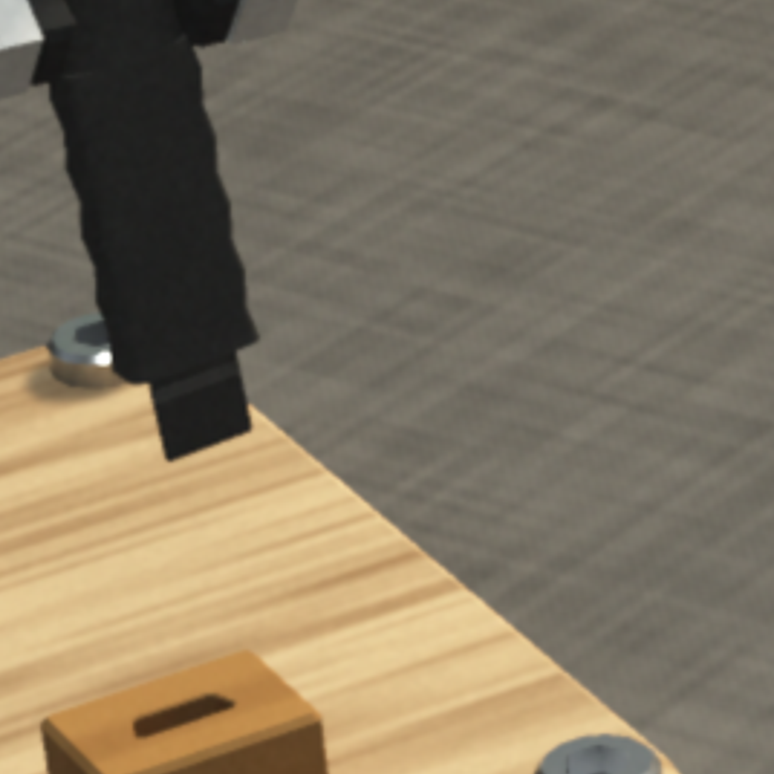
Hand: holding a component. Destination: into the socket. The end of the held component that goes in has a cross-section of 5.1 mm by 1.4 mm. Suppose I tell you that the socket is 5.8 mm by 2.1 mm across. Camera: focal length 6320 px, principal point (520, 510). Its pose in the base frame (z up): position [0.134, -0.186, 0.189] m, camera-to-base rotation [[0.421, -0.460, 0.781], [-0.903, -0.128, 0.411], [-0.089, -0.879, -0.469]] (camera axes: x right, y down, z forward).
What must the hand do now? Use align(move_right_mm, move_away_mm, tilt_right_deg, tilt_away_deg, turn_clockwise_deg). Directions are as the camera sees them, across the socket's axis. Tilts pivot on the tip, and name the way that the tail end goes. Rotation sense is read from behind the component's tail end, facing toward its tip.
align(-3.2, -1.2, 5, -3, 0)
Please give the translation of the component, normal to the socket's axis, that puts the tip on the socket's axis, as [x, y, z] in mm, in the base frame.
[-2.6, 2.1, 0.0]
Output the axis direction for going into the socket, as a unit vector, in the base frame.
[0.00, 0.00, -1.00]
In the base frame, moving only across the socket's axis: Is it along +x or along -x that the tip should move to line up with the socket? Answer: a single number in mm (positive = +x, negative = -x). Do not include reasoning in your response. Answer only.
-2.6
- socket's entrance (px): (179, 714)
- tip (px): (205, 443)
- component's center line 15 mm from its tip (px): (147, 180)
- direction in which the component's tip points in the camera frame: [0.18, 0.89, 0.43]
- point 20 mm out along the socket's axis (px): (135, 378)
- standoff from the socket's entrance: 15.2 mm
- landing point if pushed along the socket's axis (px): (237, 695)
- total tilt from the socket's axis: 6 deg
